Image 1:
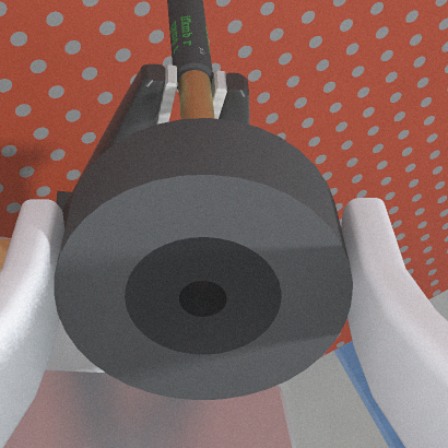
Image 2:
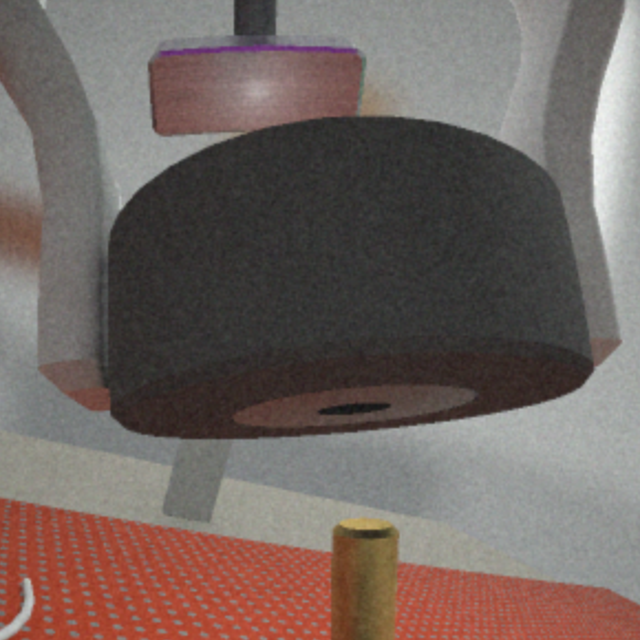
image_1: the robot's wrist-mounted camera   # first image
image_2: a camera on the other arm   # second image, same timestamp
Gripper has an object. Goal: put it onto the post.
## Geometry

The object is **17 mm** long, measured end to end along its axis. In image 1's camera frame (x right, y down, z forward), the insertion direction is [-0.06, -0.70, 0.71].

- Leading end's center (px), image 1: [202, 232]
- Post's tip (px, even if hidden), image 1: [205, 186]
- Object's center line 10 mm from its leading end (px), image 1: [202, 271]
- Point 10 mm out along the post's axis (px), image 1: [209, 227]
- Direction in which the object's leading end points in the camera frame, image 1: [0.01, -0.56, 0.83]
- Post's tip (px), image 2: [365, 523]
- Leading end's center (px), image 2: [354, 409]
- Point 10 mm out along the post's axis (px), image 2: [367, 422]
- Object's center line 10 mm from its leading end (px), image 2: [344, 310]
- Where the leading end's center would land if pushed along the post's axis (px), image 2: [352, 523]
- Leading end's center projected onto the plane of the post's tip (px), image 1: [197, 186]

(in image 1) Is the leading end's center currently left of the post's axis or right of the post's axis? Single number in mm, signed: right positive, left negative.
-1

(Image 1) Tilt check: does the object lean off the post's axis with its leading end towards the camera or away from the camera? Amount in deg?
11° away

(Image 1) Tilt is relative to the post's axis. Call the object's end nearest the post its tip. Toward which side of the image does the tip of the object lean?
Right

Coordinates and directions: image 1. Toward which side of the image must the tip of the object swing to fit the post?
Left

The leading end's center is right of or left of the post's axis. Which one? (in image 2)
Left

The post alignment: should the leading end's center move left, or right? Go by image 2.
Right
